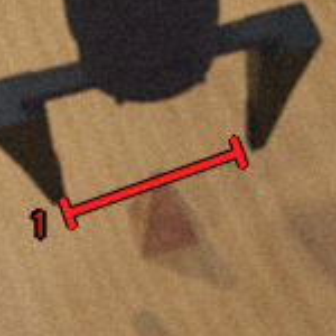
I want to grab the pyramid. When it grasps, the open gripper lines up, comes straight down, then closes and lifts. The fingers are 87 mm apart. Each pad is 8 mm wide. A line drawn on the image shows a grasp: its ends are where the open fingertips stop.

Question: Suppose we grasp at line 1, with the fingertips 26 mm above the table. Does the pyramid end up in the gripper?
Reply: Yes.
